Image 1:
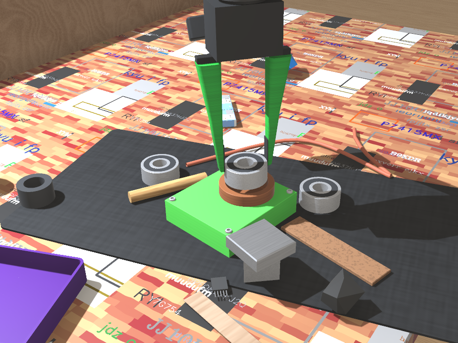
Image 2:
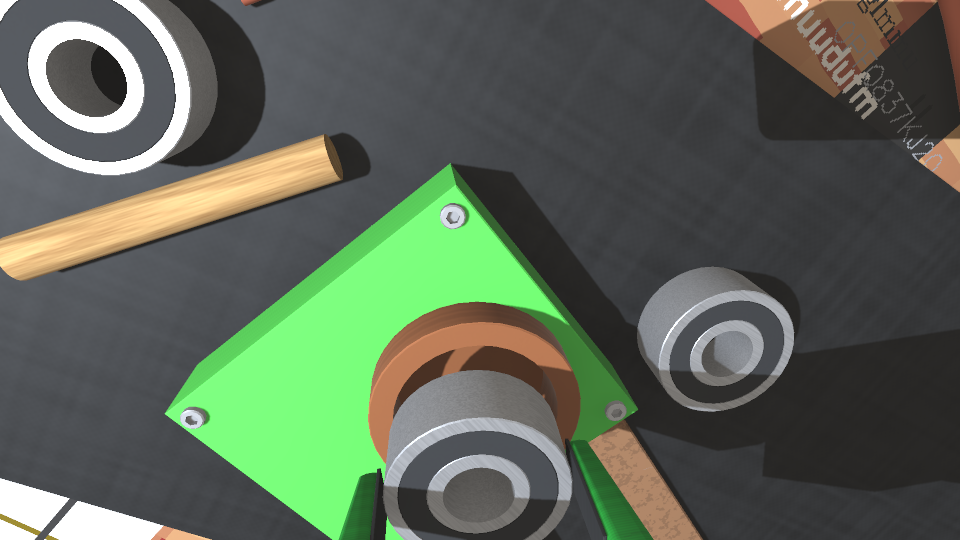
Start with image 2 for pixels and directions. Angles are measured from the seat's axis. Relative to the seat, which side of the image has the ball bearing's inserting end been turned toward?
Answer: Right

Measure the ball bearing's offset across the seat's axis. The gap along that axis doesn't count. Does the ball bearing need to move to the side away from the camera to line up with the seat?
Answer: No

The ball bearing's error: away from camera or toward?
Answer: Away from the camera.

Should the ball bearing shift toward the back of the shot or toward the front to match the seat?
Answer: Toward the front

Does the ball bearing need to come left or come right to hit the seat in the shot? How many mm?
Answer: Right, 1.7 mm

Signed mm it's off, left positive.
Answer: 1.7 mm
